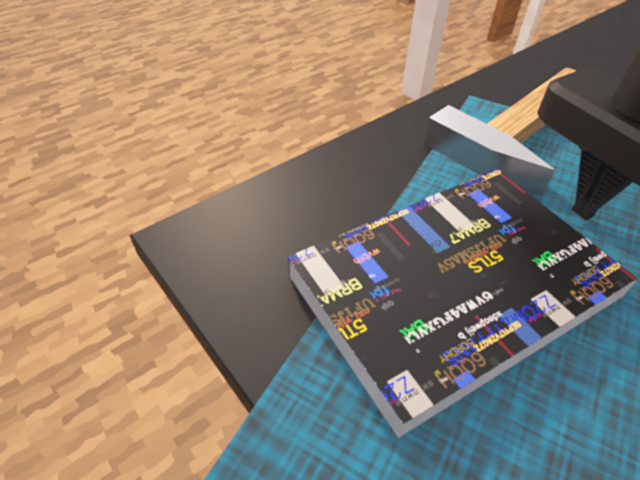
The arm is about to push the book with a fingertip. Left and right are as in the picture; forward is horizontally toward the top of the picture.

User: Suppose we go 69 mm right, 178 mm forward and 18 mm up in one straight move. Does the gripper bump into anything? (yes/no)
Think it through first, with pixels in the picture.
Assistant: Path of the gripper's tip: [582, 213] to [591, 87]
Height above the table: 9 mm to 28 mm
Nothing is in the way.
Answer: no
